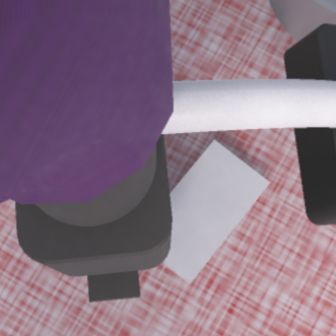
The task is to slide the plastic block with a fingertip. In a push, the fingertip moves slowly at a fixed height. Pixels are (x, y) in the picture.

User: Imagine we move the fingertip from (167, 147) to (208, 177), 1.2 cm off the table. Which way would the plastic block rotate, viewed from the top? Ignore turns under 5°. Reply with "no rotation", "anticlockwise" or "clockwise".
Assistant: clockwise
